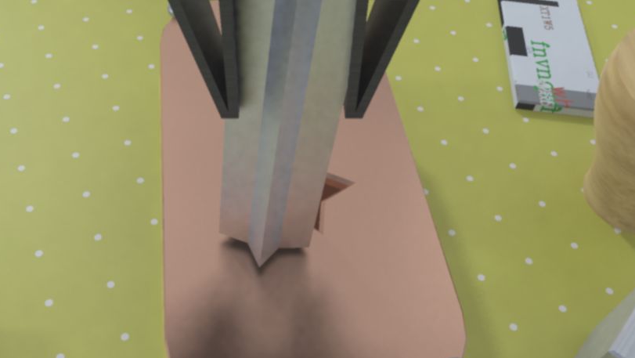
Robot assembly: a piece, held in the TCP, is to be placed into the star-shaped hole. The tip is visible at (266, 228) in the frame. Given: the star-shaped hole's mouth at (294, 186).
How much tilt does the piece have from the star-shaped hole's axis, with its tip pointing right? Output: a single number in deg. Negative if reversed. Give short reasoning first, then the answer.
Tip at (266, 228)
50 mm back along its center line: (295, 26)
If it were straight, that would be at (278, 36)
The difference has a component of 15.4 px right
At about 6.67 px/mm, that's 15.4 / 6.67 = 2.3 mm
Its rear end leans asin(2.3 / 50) = 3° that way, so its tip points left
Answer: -3
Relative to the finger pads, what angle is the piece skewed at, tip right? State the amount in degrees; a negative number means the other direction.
-6
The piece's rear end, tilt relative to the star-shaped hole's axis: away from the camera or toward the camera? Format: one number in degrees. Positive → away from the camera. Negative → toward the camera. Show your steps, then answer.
If it were straight, the piece would be seen about 35° from end-on
It's seen about 38° from end-on
Its rear end leans 38 - 35 = 3° away from the camera, so its tip points toward the camera
Answer: 3
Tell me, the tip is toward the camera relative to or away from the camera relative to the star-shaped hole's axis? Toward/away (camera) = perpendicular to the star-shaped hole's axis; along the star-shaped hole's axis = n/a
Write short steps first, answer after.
Tip at (266, 228), star-shaped hole at (294, 186)
Gap along the axis ≈ 1.6 mm
Pushed straight in, it lands at (265, 232)
Its miss has a component of 49.0 px toward the camera
Scale that way ≈ 3.66 px/mm
Offset = 49.0 / 3.66 = 13.4 mm
Answer: toward
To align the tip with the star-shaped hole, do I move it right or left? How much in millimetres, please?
right, 5.3 mm
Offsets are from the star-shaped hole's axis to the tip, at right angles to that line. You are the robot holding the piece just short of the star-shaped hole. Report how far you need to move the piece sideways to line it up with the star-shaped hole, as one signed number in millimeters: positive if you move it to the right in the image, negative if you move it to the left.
+5.3 mm
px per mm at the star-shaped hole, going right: 4.4
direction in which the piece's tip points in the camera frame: [-0.11, 0.63, 0.77]
